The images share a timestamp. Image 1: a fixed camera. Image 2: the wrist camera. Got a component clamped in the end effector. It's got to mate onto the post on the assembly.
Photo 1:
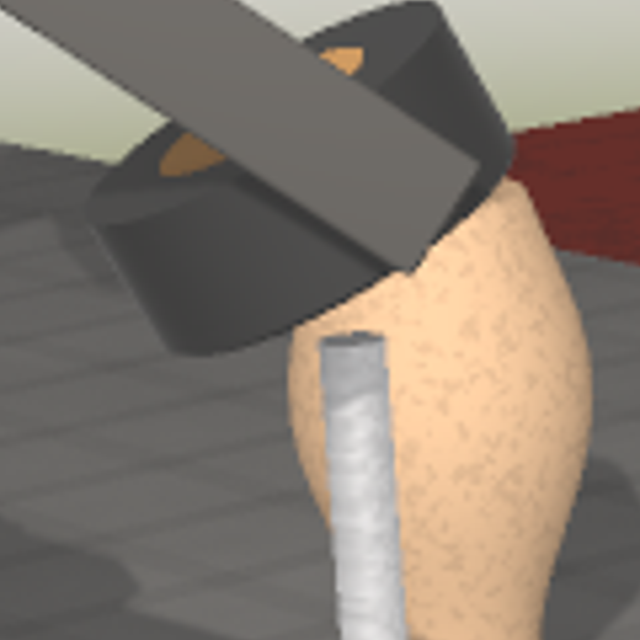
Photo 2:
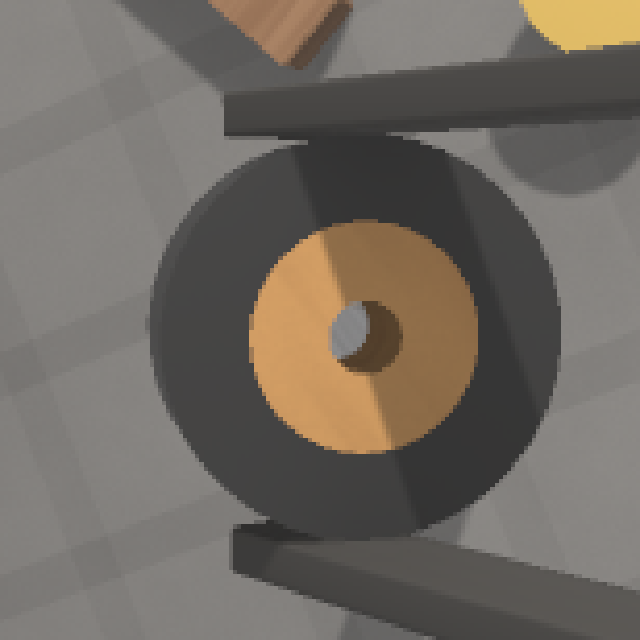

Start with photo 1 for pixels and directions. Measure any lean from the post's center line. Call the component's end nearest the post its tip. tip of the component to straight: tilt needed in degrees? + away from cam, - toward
-4.9°

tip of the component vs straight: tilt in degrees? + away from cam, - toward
+4.9°

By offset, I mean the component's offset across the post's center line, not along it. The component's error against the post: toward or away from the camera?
Toward

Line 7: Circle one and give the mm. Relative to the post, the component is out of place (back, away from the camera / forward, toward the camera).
Forward, toward the camera, 2.1 mm

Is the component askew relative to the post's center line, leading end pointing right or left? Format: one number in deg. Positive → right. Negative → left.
+25.6
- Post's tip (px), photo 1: [351, 339]
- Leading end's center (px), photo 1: [341, 247]
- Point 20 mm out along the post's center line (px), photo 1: [336, 134]
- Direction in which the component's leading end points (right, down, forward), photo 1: [0.48, 0.78, 0.39]
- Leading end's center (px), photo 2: [334, 325]
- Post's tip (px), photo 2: [349, 337]
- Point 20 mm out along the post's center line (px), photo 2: [300, 352]
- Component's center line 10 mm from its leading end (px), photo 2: [354, 333]
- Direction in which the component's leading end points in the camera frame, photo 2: [-0.20, -0.03, 0.98]
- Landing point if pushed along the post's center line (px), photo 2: [356, 320]
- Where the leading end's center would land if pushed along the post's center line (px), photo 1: [348, 343]
